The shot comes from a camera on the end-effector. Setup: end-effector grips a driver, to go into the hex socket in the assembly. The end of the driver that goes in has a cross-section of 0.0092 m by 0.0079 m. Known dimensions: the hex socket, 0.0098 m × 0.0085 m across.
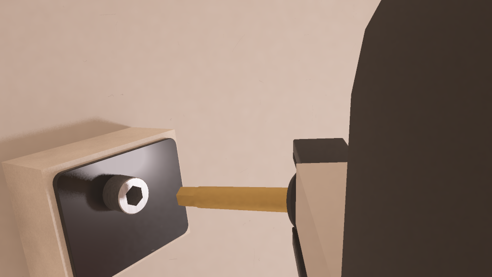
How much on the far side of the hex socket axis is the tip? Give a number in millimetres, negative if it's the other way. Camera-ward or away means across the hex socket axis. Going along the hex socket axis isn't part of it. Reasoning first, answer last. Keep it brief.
Tip at [182, 196], hex socket at [134, 195]
Gap along the axis ≈ 21.2 mm
Pushed straight in, it lands at [150, 190]
Its miss has a component of 14.2 px farther from the camera
Scale that way ≈ 1.72 px/mm
Offset = 14.2 / 1.72 = 8.3 mm
So: 8.3

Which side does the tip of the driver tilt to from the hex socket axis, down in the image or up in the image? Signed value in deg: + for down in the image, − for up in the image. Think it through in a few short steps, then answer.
Tip at [182, 196]
50 mm back along its center line: [285, 199]
If it were straight, that would be at [278, 215]
The difference has a component of 16.5 px up in the image
At about 2.76 px/mm, that's 16.5 / 2.76 = 6.0 mm
Its back end leans asin(6.0 / 50) = 7° that way, so its tip points down in the image
So: 7

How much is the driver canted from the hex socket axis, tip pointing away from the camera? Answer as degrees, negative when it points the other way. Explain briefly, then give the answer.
Tip at [182, 196]
50 mm back along its center line: [285, 199]
If it were straight, that would be at [278, 215]
The difference has a component of 4.5 px farther from the camera
At about 1.42 px/mm, that's 4.5 / 1.42 = 3.2 mm
Its back end leans asin(3.2 / 50) = 4° that way, so its tip points closer to the camera
So: -4

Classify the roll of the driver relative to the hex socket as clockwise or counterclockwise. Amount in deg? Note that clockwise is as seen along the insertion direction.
counterclockwise, 2°
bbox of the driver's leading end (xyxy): [176, 188, 187, 204]
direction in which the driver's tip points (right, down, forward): [-0.85, 0.05, 0.53]
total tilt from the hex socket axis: 8°
